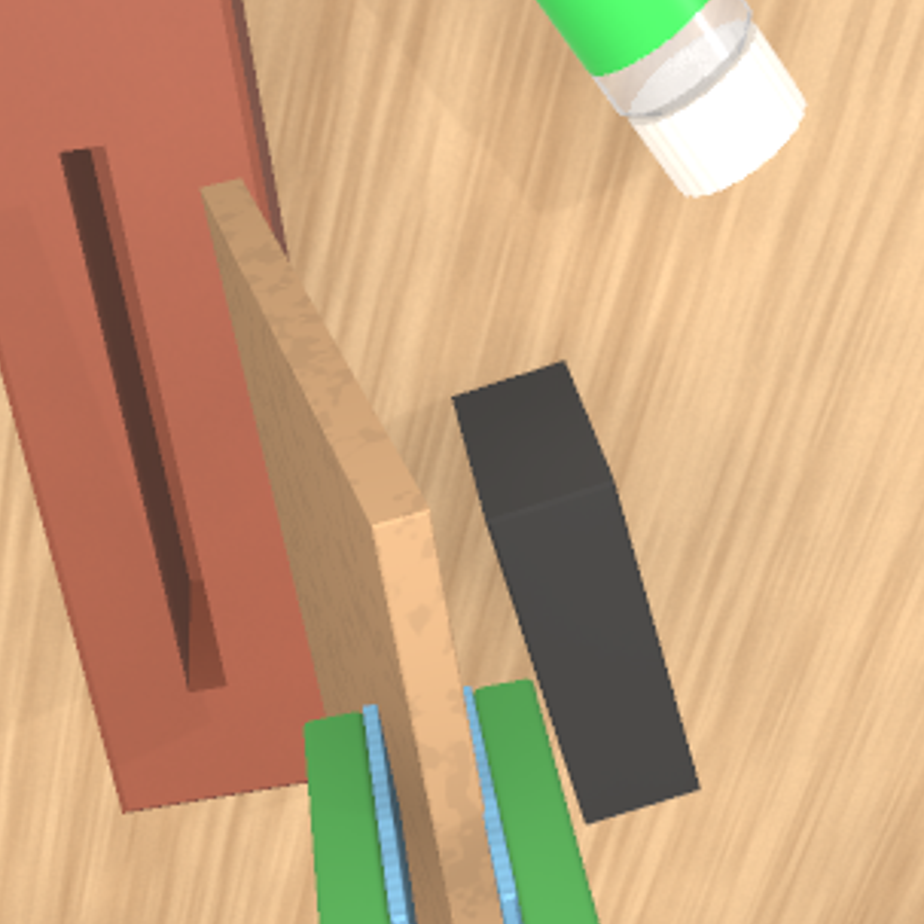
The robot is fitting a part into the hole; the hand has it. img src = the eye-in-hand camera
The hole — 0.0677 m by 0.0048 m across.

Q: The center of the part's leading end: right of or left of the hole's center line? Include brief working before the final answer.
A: Leading end at [289, 481], hole at [150, 442]
Gap along the axis ≈ 15.5 mm
Pushed straight in, it lands at [284, 422]
Its miss has a component of 134.2 px right
Scale that way ≈ 8.82 px/mm
Offset = 134.2 / 8.82 = 15.2 mm
Answer: Right

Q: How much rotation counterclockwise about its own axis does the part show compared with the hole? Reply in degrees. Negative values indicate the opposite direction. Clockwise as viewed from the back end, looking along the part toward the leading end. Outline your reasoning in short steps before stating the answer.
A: Across its leading end, its midline runs from [270, 486] to [307, 476]
Matched to the hole, that would run from [270, 485] to [308, 477]
So it's rolled about 2° counterclockwise
Answer: 2

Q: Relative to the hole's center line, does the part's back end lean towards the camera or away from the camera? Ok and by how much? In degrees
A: Away, 1°

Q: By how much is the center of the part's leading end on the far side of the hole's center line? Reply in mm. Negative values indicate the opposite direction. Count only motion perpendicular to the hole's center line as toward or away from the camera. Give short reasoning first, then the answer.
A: Leading end at [289, 481], hole at [150, 442]
Gap along the axis ≈ 15.5 mm
Pushed straight in, it lands at [284, 422]
Its miss has a component of 21.3 px towards the camera
Scale that way ≈ 8.06 px/mm
Offset = 21.3 / 8.06 = 2.6 mm
Answer: -2.6

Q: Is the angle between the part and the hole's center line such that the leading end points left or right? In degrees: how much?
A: Left, 9°

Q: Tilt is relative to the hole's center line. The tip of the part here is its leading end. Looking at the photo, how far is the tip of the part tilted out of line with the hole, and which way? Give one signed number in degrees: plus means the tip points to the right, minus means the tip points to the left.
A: -9°

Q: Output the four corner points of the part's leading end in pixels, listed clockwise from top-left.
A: [199, 187], [240, 177], [363, 722], [329, 732]

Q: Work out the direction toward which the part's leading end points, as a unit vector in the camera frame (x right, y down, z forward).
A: [-0.28, -0.54, 0.79]
